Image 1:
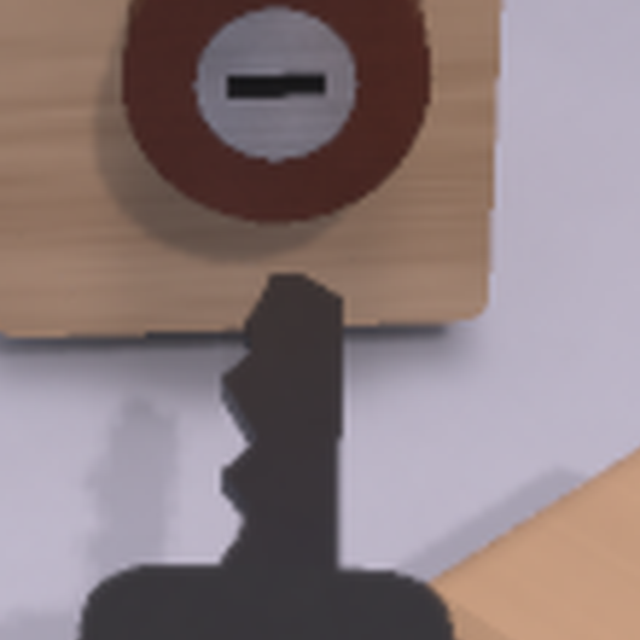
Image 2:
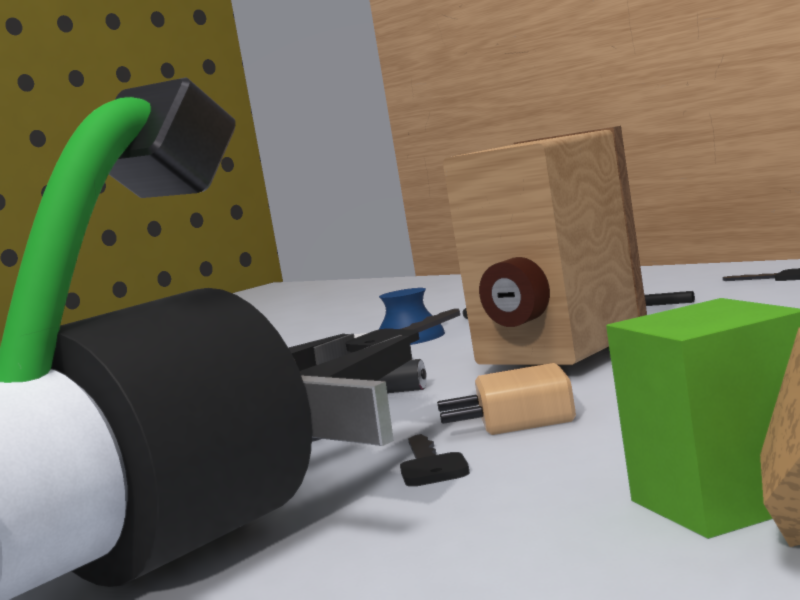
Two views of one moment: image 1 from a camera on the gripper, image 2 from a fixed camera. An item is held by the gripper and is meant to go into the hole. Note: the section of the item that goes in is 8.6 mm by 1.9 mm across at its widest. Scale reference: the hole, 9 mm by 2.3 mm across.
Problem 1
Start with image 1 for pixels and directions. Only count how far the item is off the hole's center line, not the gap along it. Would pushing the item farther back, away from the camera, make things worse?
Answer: No
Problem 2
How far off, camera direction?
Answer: 1.2 mm too close to the camera.
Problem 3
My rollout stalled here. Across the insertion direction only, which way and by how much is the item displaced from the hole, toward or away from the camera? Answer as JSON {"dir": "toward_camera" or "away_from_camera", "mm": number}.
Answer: {"dir": "toward_camera", "mm": 1.2}
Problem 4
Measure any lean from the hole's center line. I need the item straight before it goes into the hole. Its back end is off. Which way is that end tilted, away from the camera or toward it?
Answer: Away from the camera.
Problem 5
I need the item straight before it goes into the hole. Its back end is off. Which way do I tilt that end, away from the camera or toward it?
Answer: Toward the camera.
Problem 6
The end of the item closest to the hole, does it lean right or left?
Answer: It leans right.
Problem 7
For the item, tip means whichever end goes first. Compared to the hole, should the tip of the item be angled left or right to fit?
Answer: Left.
